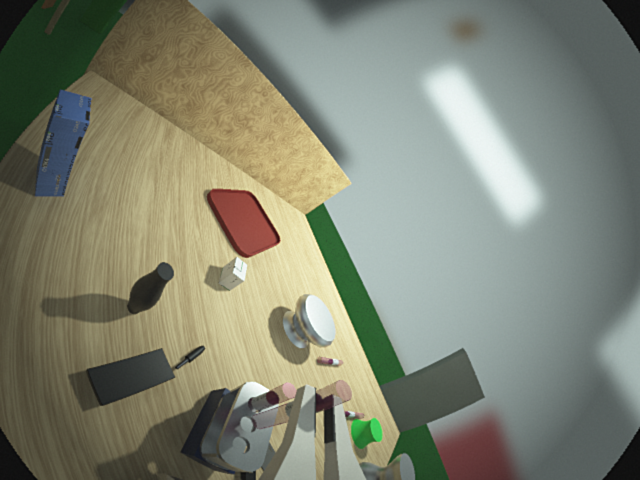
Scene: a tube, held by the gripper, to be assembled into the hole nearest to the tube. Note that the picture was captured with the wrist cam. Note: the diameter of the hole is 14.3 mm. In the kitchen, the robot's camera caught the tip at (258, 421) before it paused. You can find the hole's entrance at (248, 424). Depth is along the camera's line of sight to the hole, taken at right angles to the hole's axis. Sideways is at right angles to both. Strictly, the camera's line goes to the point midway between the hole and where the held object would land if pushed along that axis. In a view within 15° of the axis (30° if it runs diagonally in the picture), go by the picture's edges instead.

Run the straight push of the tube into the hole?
Yes. It's lined up and straight, so push it straight in.
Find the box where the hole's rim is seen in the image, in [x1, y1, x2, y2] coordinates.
[240, 415, 256, 432]
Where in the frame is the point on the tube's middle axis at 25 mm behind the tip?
(277, 416)
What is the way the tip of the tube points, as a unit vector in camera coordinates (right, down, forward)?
[-0.68, 0.66, 0.32]
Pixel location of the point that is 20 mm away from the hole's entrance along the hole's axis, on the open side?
(262, 420)
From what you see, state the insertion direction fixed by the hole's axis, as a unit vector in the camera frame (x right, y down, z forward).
[-0.68, 0.66, 0.31]
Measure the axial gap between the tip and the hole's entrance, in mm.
14
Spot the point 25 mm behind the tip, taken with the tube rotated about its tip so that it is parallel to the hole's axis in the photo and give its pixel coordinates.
(277, 415)
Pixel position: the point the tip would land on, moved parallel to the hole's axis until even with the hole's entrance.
(248, 424)
